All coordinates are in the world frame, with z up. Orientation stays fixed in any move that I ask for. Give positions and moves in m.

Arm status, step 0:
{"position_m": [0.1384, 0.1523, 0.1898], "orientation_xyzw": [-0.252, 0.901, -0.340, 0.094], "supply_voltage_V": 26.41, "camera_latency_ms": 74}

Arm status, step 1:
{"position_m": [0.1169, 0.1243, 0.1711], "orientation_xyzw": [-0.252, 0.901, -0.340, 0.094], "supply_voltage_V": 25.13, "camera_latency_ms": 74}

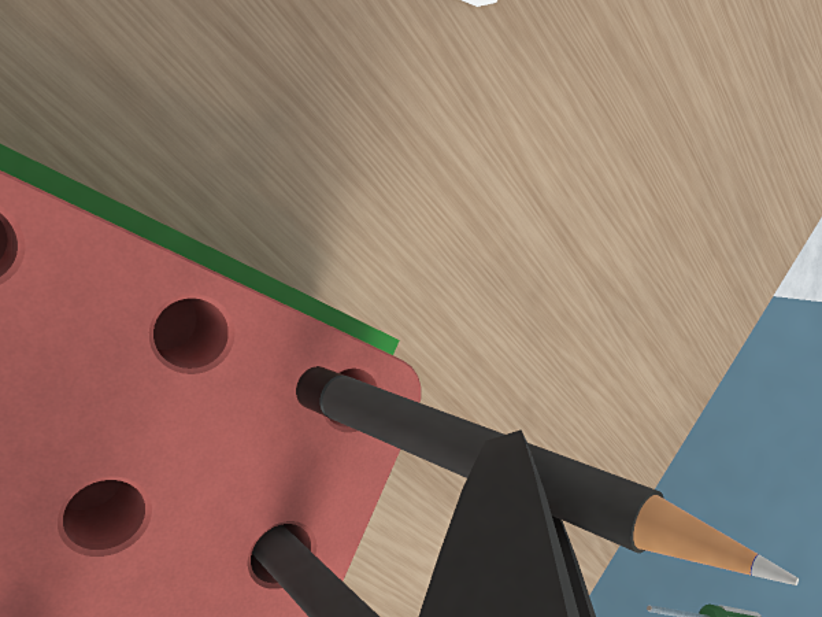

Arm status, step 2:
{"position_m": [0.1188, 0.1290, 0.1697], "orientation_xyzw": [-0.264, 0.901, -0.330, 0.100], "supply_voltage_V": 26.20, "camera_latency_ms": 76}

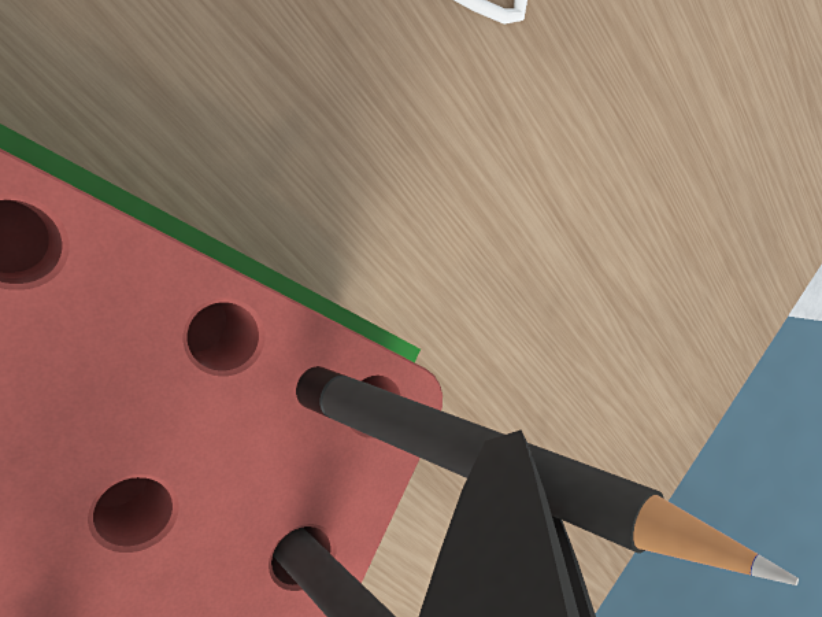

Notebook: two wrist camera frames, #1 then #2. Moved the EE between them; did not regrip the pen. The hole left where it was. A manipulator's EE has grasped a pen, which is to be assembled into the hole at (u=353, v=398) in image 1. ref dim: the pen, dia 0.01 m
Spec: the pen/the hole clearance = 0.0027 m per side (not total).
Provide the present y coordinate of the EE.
0.1290
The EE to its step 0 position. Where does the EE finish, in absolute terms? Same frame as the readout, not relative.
[0.1384, 0.1523, 0.1898]
